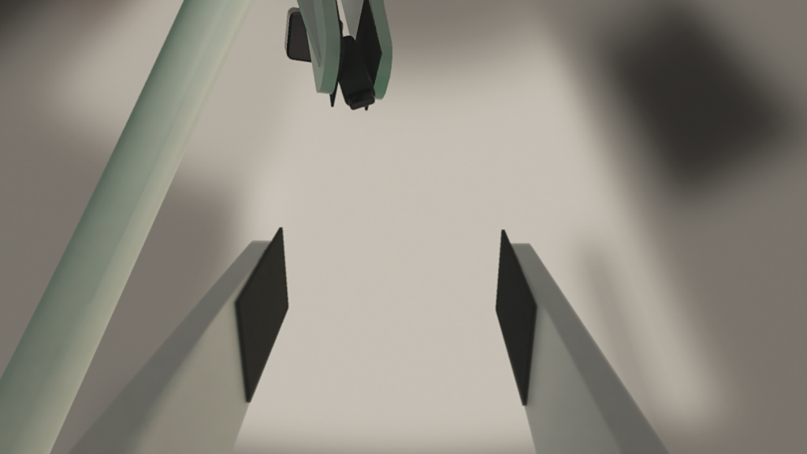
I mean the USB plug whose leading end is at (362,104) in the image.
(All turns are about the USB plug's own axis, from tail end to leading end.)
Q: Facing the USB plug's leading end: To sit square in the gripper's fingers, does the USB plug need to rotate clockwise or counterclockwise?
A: clockwise

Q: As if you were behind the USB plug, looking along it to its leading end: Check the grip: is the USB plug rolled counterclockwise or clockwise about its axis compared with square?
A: clockwise

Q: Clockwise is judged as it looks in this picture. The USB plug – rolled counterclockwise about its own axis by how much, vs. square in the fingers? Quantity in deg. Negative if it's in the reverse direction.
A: 26

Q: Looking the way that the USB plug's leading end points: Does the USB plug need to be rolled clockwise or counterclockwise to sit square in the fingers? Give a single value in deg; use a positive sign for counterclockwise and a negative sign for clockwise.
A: 26
